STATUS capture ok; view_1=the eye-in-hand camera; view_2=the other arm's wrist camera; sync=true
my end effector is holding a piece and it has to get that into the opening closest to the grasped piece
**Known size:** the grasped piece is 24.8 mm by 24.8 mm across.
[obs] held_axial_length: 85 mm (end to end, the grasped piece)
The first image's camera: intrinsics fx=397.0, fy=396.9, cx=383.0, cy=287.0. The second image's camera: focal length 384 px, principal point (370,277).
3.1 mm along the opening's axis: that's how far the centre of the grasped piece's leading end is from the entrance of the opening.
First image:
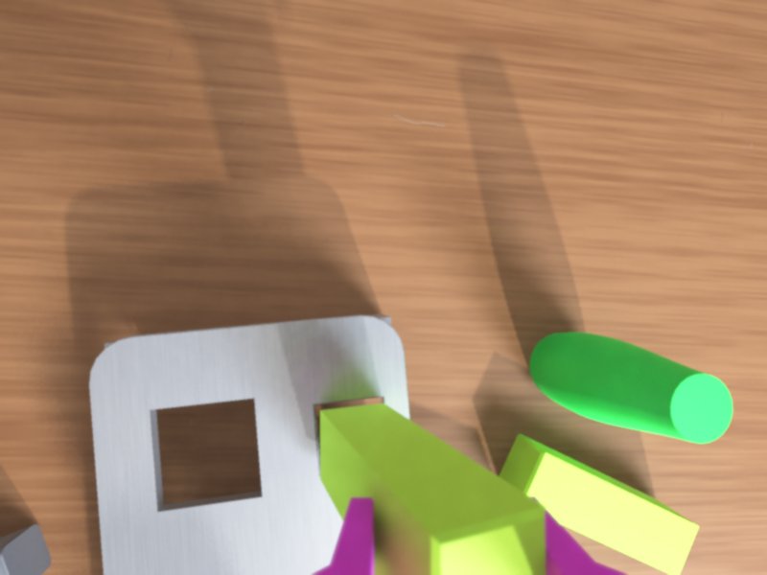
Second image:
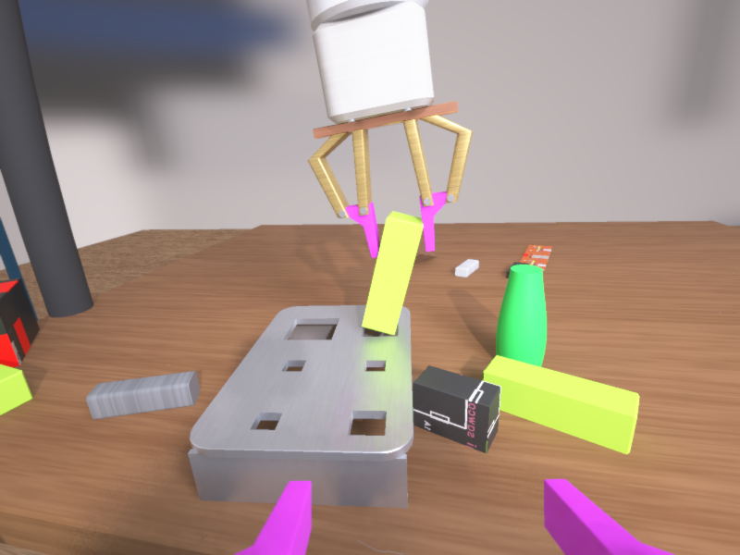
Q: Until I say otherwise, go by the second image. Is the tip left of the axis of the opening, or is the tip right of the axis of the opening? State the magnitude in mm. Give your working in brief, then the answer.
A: Tip at (380,324), opening at (380,328)
Gap along the axis ≈ 3.1 mm
Pushed straight in, it lands at (380,328)
Its miss has a component of 0.0 px left
Scale that way ≈ 1.3 px/mm
Offset = 0.0 / 1.3 = 0.0 mm
=> 0.0 mm

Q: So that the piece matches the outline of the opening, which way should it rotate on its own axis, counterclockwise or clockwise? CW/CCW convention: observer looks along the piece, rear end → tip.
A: counterclockwise

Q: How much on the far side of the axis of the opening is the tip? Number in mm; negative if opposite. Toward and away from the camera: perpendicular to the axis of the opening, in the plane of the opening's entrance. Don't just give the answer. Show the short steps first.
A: The second image: tip at (380,324), opening at (380,328)
The first image: tip at (352,439), opening at (351,435)
Let g be the gap along the axis, d the offset away from the second image's camera, and s the offset to the right in the second image
s ≈ 0.0 mm
In the second image it looks 2.7 mm out along the axis: 0.89 g + 0.45 d = 2.7
In the first image it looks 1.3 mm out along the axis: 0.33 g - 0.94 d - 0.04 s = 1.3
Solving: g = 3.2 mm, d = -0.3 mm
=> -0.3

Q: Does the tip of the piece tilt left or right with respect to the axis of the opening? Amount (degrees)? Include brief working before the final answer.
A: Tip at (380,324)
50 mm back along its center line: (395,264)
If it were straight, that would be at (377,262)
The difference has a component of 17.8 px right
At about 1.38 px/mm, that's 17.8 / 1.38 = 12.9 mm
Its rear end leans asin(12.9 / 50) = 15° that way, so its tip points left
=> left, 15°

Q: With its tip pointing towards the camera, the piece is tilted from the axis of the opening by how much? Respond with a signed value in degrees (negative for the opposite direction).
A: -2

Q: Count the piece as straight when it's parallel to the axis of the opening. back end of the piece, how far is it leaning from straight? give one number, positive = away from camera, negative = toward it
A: -2°
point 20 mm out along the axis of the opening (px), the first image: (354,456)
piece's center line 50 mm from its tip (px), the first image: (410,502)
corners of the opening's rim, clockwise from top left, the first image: (314,405), (382,397), (388,465), (320,474)
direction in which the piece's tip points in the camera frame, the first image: [-0.37, 0.03, 0.93]
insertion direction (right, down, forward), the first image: [-0.12, 0.02, 0.99]
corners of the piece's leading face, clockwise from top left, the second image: (368,314), (395,322), (392,335), (363,327)
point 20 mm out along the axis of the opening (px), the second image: (379,304)
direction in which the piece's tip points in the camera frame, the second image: [-0.21, 0.91, 0.35]
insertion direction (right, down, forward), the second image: [0.05, 0.94, 0.33]
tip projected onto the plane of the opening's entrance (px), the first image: (351,436)
